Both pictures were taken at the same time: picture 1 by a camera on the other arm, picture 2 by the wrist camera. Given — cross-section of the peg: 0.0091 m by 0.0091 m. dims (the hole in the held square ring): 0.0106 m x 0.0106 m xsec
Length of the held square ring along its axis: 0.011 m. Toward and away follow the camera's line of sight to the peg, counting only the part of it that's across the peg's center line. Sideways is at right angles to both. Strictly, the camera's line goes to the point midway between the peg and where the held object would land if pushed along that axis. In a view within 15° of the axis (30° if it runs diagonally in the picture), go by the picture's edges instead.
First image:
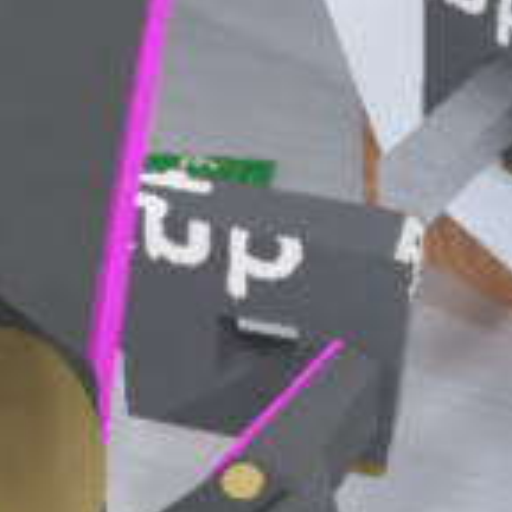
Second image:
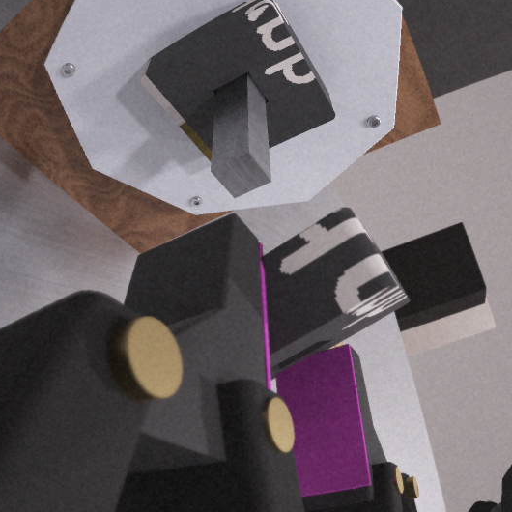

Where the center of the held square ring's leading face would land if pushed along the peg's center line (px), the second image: (259, 172)
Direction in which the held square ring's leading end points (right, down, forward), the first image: [0.10, -0.60, 0.79]
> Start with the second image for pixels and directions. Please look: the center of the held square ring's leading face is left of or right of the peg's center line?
Right
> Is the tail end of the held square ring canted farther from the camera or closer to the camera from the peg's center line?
Farther
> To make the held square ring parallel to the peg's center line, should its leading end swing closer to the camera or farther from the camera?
Farther
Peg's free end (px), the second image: (241, 176)
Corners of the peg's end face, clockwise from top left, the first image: (376, 161), (425, 186), (424, 228), (377, 204)
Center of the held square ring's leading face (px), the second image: (266, 298)
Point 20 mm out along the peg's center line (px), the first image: (318, 273)
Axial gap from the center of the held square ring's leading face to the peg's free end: 30.5 mm
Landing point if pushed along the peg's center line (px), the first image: (406, 180)
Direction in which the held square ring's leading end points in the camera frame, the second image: [-0.46, -0.85, 0.25]
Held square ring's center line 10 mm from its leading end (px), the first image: (257, 350)
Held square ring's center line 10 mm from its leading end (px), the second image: (296, 353)
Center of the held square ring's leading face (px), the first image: (275, 304)
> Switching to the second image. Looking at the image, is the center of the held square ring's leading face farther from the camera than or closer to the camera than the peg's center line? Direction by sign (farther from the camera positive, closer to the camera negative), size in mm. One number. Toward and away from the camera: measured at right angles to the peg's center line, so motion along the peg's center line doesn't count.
-0.9
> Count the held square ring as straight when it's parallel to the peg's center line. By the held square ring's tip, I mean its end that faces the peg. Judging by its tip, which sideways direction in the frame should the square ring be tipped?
Right
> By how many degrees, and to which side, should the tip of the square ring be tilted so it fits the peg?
23.8° to the right
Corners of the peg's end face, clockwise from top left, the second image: (210, 171), (249, 152), (271, 181), (234, 198)
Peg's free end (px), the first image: (400, 195)
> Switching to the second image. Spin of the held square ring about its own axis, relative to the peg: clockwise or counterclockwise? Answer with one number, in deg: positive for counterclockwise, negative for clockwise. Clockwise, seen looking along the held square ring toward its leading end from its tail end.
-1.3
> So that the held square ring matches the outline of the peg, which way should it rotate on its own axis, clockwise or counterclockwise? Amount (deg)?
Counterclockwise, 1.3°
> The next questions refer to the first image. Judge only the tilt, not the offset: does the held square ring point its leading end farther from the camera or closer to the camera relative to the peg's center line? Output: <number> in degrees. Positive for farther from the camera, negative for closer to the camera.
25.5
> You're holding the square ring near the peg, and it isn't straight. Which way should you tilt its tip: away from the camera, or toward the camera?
toward
